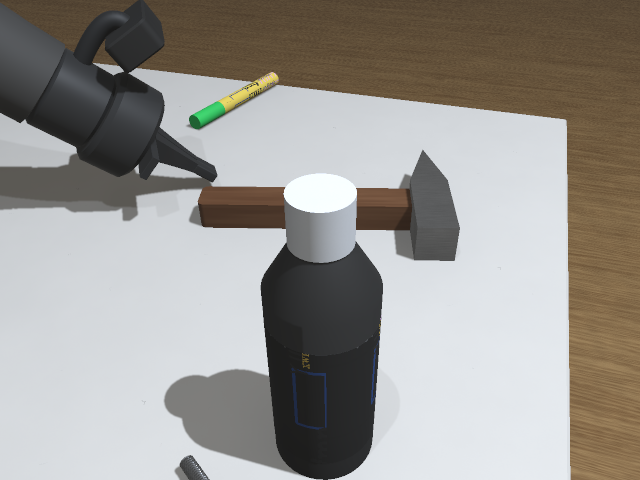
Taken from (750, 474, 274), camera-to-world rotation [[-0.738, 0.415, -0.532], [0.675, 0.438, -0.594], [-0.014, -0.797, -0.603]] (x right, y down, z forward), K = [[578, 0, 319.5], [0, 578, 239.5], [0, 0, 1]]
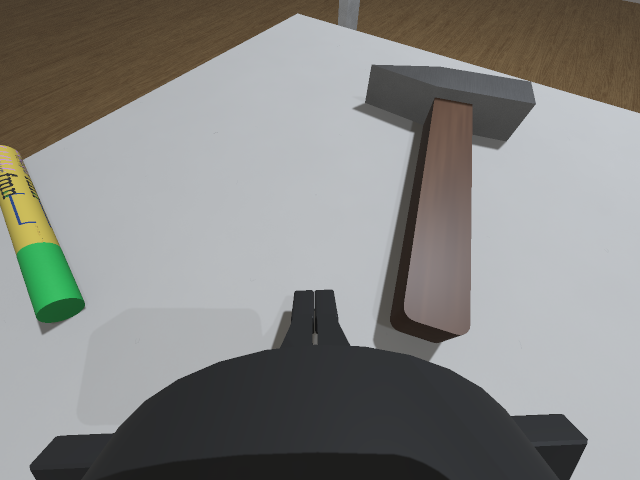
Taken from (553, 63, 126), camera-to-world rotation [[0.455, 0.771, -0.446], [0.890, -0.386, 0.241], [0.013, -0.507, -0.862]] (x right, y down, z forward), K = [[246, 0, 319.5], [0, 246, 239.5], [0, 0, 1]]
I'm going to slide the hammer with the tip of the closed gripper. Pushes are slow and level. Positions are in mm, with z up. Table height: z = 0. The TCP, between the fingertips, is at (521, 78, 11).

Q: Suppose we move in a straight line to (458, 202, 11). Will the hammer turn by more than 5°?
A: Yes

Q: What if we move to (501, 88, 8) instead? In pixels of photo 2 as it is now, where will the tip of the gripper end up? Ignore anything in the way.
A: (313, 258)
